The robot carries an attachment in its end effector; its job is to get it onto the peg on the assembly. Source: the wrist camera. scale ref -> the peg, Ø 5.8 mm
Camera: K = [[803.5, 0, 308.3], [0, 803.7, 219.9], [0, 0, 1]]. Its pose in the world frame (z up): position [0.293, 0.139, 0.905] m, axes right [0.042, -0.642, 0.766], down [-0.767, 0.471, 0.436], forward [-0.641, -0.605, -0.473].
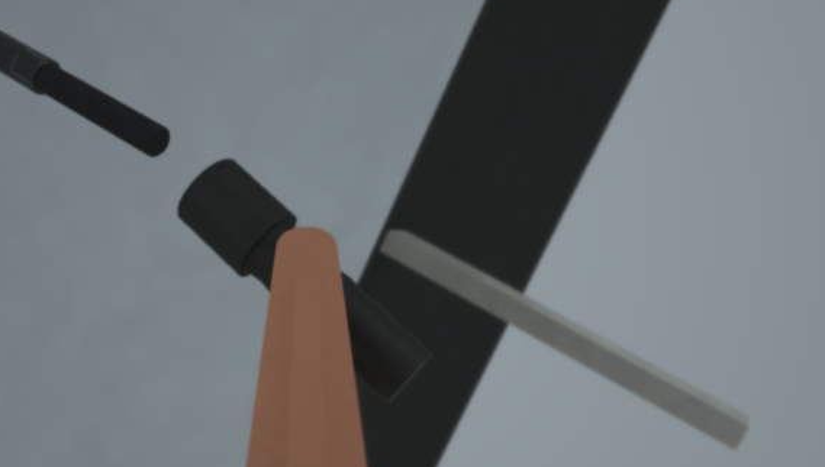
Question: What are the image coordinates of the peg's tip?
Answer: [159, 142]
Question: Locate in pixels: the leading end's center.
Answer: [206, 188]
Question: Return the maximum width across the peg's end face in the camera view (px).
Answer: 29 px
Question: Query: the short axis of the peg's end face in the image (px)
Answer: 19 px
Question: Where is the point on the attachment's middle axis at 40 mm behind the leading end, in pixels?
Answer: [381, 352]
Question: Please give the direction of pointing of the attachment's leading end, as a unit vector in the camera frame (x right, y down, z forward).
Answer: [-0.71, -0.65, 0.26]
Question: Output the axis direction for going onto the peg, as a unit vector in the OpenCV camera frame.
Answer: [-0.77, -0.44, 0.47]
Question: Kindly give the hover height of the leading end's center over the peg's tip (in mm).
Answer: 12.0 mm
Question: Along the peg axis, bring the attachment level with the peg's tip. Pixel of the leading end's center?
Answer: [158, 159]
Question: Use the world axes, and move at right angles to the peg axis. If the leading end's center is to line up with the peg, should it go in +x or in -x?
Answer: +x
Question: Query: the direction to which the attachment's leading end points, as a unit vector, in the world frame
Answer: [0.30, 0.00, -0.95]
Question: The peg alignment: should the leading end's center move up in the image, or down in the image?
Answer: Up
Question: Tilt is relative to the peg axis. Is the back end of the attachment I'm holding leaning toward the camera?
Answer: No.
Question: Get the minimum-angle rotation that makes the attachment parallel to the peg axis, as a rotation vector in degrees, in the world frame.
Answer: [0, 18, 0]
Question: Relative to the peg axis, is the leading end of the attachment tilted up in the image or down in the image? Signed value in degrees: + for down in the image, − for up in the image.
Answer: -12
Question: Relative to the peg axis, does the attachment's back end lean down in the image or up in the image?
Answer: Down
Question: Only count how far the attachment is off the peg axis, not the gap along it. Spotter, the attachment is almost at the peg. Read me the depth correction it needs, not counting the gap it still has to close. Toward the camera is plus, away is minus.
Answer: +2.1 mm
